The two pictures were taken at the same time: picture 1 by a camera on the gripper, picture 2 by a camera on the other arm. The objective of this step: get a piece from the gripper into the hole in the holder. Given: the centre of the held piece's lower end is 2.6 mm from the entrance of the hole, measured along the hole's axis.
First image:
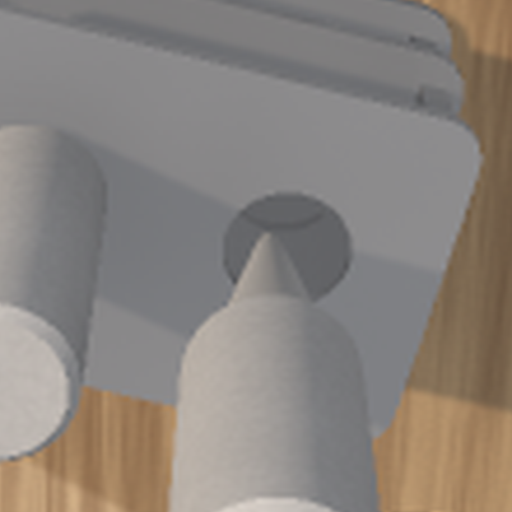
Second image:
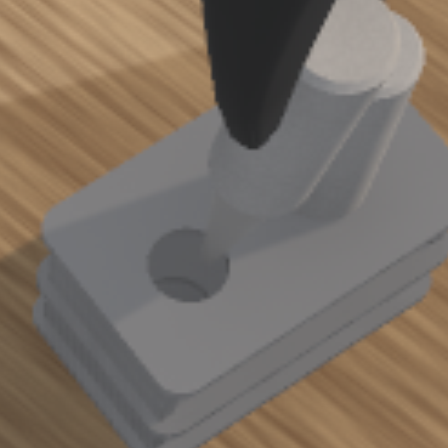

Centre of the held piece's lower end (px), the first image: [269, 244]
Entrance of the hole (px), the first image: [287, 250]
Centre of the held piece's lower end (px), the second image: [208, 257]
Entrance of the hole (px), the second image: [188, 265]
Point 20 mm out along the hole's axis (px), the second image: [206, 200]
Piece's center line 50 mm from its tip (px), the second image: [302, 98]
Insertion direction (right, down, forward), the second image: [-0.01, 0.29, 0.96]
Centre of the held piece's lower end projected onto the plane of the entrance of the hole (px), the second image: [206, 264]
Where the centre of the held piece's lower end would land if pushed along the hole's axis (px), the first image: [268, 232]
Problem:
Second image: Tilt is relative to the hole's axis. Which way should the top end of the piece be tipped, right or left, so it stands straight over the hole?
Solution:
It should be tipped left.
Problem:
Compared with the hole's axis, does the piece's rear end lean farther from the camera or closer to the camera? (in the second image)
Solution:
Closer
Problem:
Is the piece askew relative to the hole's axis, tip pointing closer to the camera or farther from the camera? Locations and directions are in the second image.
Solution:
Farther
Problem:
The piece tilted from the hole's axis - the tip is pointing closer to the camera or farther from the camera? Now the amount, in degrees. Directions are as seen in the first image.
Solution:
Farther, 7.0°
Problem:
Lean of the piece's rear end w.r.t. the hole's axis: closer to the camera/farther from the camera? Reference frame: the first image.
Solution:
Closer
